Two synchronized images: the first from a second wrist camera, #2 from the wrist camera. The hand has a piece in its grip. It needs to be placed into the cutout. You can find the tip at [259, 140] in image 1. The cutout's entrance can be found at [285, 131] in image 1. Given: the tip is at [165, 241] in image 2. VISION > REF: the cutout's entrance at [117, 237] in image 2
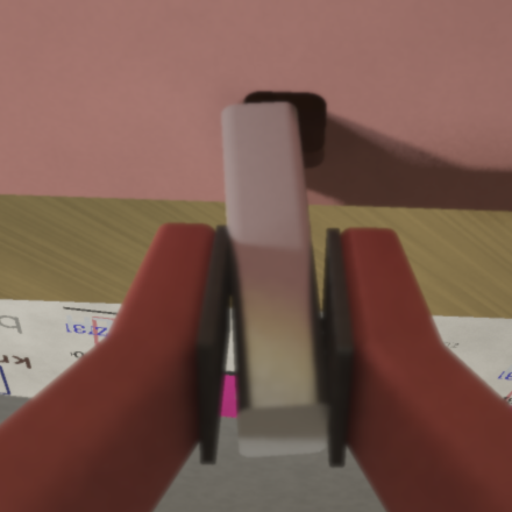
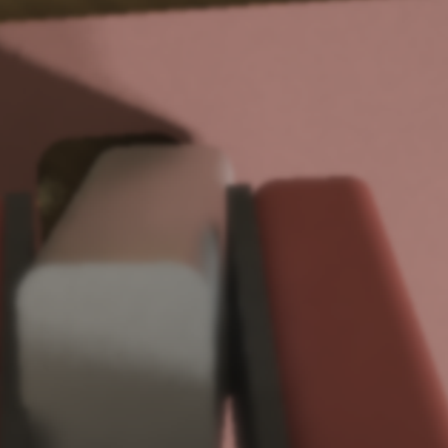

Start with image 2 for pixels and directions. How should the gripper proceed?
Tilt the piece's rear end 7.1 degrees right, pivoting on its tip. Shift the piece 3 mm left. Then push it straight in.
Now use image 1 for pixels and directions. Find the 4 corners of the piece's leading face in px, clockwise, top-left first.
[220, 105], [297, 101], [294, 172], [225, 175]
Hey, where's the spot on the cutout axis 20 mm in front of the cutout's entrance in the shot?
[277, 251]
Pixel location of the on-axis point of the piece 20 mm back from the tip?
[269, 261]
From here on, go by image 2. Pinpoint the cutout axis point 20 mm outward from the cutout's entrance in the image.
[130, 292]
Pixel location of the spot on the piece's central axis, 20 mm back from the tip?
[147, 301]
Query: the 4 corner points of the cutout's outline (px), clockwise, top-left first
[34, 140], [187, 129], [200, 334], [49, 344]
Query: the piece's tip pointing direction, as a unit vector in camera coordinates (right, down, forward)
[0.14, -0.10, 0.98]
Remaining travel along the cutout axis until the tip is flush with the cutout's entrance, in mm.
2 mm
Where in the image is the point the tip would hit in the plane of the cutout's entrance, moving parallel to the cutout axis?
[164, 236]
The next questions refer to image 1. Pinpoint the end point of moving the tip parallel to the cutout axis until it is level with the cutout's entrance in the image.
[260, 130]
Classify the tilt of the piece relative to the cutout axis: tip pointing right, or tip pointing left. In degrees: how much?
7.1 degrees left
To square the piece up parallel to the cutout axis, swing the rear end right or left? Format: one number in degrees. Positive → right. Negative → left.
-7.1
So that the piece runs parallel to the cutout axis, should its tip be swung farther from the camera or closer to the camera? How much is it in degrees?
0.8 degrees closer
